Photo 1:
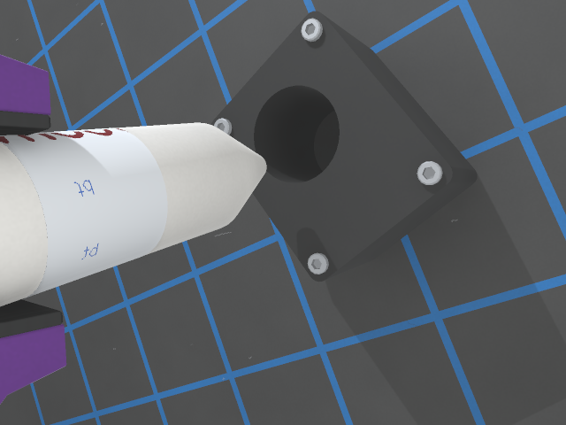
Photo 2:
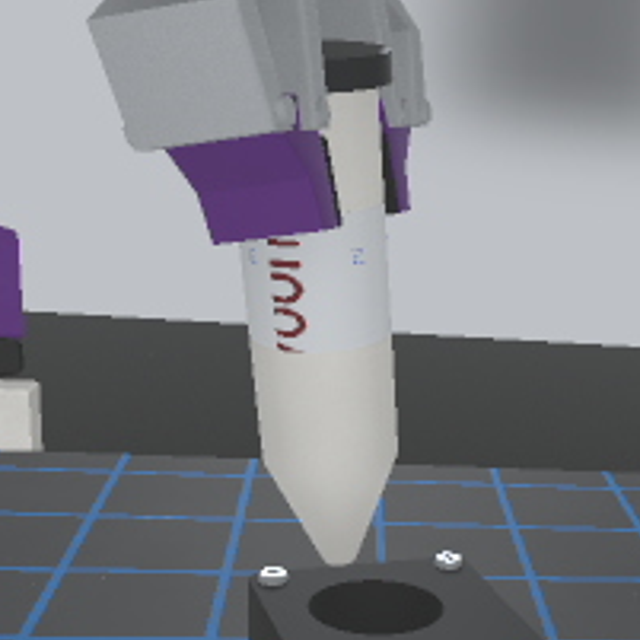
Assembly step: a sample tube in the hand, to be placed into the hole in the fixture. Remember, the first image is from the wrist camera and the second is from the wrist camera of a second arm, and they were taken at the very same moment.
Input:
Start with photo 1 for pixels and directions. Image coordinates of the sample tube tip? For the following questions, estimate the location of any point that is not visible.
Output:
(256, 166)
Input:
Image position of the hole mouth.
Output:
(294, 134)
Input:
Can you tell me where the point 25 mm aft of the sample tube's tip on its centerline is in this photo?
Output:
(204, 177)
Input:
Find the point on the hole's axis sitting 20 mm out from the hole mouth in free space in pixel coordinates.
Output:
(263, 129)
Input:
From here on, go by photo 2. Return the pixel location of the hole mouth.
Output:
(376, 606)
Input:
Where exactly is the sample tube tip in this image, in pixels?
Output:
(339, 557)
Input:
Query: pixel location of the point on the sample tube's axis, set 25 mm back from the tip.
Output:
(331, 457)
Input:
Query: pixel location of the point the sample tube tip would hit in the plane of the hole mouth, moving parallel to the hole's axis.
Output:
(337, 619)
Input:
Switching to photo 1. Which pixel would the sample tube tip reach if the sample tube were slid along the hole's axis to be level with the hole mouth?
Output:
(281, 167)
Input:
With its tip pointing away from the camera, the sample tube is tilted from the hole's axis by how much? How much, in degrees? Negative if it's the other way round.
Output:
-1
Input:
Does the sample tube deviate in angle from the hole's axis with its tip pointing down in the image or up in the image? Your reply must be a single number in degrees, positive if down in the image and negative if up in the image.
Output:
-9
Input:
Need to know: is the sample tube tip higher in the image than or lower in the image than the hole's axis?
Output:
Lower
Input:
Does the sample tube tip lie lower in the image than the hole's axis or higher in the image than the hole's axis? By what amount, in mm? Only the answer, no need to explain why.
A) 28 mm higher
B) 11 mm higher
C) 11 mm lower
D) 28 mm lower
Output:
C
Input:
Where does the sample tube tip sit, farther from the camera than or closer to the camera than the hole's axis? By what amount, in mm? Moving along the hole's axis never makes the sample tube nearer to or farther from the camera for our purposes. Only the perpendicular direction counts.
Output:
4 mm farther
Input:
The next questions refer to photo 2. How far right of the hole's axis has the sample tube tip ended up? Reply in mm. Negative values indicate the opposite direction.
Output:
-9
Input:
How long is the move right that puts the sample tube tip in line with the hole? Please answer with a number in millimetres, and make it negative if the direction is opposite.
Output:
9
